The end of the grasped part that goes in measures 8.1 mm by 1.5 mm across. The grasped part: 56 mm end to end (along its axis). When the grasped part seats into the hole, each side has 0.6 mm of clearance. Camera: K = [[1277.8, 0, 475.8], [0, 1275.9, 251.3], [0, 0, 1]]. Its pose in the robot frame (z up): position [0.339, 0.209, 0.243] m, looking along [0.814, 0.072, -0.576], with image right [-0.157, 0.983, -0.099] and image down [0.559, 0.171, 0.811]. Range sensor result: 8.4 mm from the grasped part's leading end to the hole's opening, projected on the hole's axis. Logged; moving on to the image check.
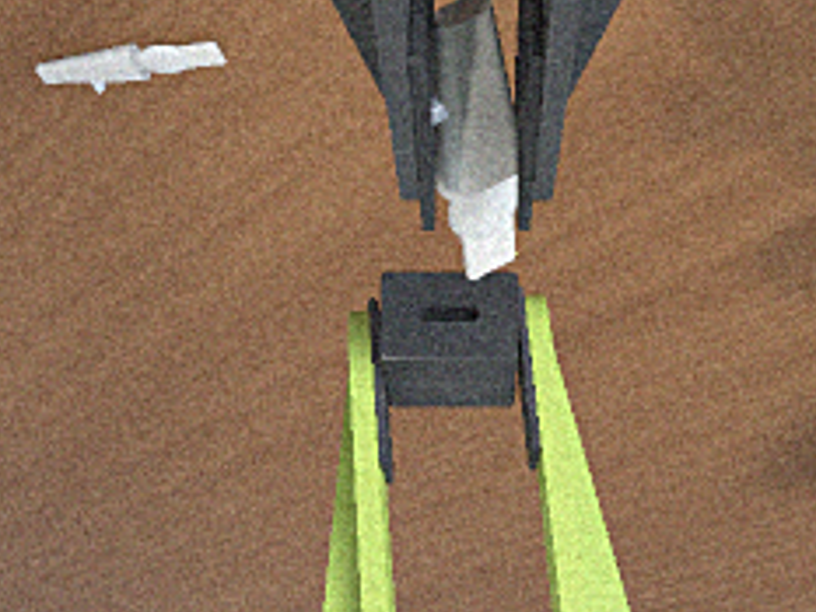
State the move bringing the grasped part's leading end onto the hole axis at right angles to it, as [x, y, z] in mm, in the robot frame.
[1.6, -5.7, 4.5]

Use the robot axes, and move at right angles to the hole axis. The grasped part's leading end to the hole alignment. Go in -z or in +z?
+z

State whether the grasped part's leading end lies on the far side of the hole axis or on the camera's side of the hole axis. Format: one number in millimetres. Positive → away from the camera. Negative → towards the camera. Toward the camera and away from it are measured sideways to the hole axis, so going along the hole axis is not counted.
3.9

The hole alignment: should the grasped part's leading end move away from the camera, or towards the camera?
towards

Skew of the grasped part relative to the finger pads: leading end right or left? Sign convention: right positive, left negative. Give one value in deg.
4

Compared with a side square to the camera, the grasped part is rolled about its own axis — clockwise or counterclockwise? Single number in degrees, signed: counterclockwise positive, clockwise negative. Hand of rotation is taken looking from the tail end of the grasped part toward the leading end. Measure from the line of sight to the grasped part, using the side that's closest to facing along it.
24

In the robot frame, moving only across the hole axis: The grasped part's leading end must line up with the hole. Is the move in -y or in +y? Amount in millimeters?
-y, 5.7 mm

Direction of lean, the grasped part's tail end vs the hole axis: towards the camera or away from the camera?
away

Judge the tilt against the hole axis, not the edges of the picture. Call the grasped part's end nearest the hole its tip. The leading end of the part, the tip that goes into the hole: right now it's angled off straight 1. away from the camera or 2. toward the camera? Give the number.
2

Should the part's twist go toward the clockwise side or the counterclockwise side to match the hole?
clockwise

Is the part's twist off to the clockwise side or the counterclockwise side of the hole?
counterclockwise

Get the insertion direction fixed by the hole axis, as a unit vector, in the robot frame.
[0.98, 0.14, -0.17]

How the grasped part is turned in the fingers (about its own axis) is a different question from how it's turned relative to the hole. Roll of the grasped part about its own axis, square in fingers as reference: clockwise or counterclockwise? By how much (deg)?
counterclockwise, 29°

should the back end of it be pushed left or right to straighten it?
right

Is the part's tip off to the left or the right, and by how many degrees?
The right, 4°

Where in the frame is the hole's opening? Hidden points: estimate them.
[448, 313]

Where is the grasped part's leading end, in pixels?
[491, 266]

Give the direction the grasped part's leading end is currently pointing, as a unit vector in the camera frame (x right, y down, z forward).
[0.06, 0.51, 0.86]

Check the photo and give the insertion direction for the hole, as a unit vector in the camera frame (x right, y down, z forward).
[0.00, 0.43, 0.90]

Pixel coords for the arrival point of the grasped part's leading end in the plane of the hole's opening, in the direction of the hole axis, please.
[490, 289]

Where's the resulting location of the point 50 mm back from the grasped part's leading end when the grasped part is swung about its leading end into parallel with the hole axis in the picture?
[495, 73]

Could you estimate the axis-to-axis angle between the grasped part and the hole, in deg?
6°
